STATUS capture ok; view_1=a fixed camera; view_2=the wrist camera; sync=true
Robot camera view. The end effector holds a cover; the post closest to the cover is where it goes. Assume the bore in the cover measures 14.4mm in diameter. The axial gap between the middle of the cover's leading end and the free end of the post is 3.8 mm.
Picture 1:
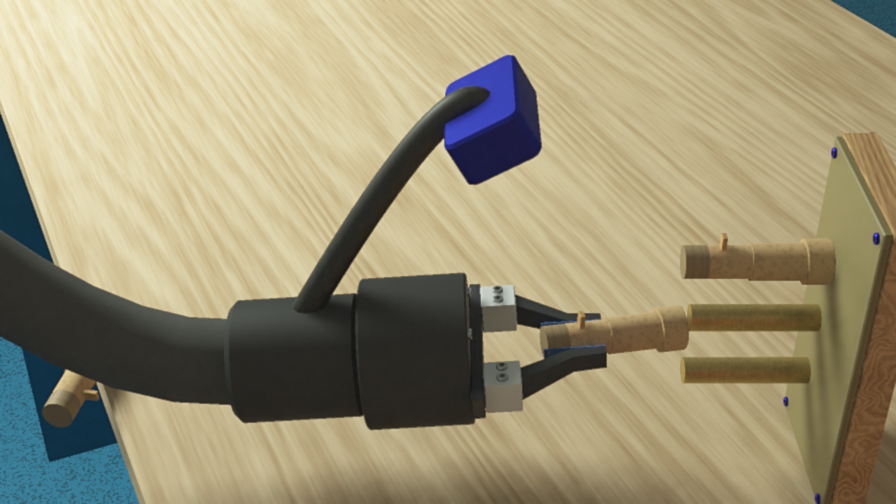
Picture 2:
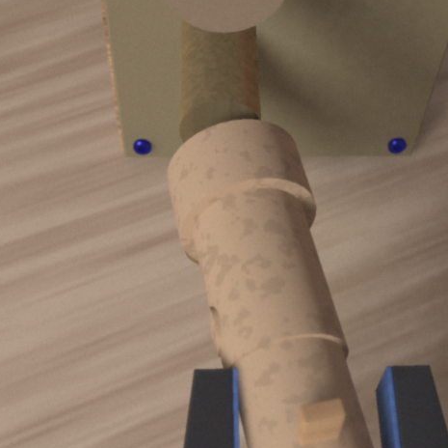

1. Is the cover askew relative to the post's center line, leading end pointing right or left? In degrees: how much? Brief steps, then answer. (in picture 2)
Leading end at (232, 167)
30 mm back along its center line: (275, 323)
If it were straight, that would be at (236, 326)
The difference has a component of 38.4 px right
At about 6.91 px/mm, that's 38.4 / 6.91 = 5.6 mm
Its tail end leans asin(5.6 / 30) = 11° that way, so its leading end points left
So: Left, 11°
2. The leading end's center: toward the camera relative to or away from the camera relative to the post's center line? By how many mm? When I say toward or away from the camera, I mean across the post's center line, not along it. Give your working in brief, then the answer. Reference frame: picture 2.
Picture 2: leading end at (232, 167), post at (220, 131)
Picture 1: leading end at (681, 327), post at (689, 317)
Let g be the gap along the axis, d the offset away from picture 2's camera, and s the offset to the right in picture 2
s ≈ 1.8 mm
In picture 2 it looks 5.8 mm out along the axis: 0.72 g + 0.69 d - 0.01 s = 5.8
In picture 1 it looks 3.9 mm out along the axis: 0.98 g + 0.11 d - 0.15 s = 3.9
Solving: g = 3.7 mm, d = 4.5 mm
So: Away, 4.5 mm
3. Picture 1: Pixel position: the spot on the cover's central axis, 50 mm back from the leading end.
(581, 338)
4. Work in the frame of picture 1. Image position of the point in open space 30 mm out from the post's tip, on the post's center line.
(627, 317)
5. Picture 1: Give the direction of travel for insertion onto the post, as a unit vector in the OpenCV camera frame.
[1.00, 0.00, 0.00]
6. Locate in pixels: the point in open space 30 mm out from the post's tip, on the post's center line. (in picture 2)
(223, 288)
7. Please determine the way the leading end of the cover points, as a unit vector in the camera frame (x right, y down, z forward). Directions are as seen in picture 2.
[-0.19, -0.85, 0.49]
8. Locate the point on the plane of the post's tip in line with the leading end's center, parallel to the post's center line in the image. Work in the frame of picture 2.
(231, 149)
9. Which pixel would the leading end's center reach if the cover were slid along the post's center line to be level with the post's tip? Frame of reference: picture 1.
(689, 327)
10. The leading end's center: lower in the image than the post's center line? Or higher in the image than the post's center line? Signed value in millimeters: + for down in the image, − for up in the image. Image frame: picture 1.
+4.7
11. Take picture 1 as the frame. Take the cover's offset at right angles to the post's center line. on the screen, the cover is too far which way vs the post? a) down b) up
a
